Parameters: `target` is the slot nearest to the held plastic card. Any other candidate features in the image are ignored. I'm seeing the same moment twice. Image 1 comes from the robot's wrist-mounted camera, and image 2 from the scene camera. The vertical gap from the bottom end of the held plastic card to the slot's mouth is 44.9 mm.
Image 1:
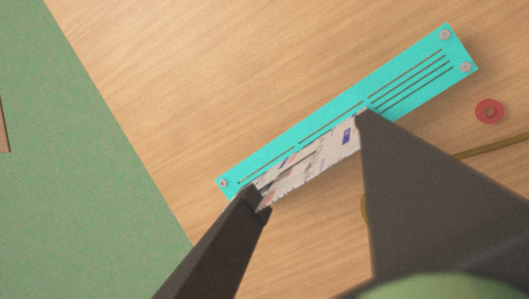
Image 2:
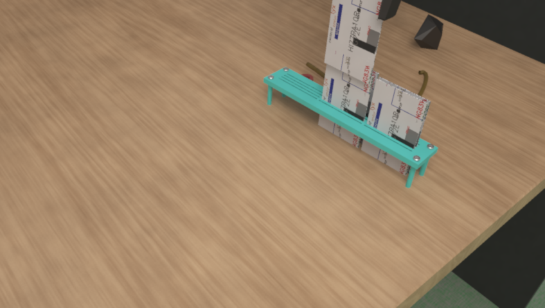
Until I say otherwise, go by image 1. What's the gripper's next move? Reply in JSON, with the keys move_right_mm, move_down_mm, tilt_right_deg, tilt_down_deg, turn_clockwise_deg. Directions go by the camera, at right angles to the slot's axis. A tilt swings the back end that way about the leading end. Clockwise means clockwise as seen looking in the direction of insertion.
{"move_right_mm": 0.1, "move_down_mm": -0.1, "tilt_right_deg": 0, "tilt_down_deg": 0, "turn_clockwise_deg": 0}

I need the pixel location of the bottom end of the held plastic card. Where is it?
[324, 136]

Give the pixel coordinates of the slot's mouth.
[329, 122]

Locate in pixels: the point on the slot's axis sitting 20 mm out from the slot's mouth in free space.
[327, 128]

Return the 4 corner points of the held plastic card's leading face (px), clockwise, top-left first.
[289, 157], [361, 111], [362, 112], [290, 159]

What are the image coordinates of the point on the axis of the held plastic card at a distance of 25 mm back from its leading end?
[321, 145]

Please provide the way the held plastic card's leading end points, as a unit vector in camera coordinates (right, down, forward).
[0.23, -0.23, 0.95]

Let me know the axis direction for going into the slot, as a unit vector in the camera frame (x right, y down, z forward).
[0.23, -0.24, 0.94]

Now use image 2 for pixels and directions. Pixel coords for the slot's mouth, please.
[339, 111]

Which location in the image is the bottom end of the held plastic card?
[346, 73]

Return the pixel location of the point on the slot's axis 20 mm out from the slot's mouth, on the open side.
[342, 95]

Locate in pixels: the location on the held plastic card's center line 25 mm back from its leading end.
[350, 50]

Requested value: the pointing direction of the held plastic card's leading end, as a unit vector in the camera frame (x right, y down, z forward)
[-0.05, 0.76, 0.65]

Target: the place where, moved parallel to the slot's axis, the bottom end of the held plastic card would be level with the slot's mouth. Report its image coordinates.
[339, 111]

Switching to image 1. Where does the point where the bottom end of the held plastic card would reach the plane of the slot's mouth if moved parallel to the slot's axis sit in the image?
[329, 122]
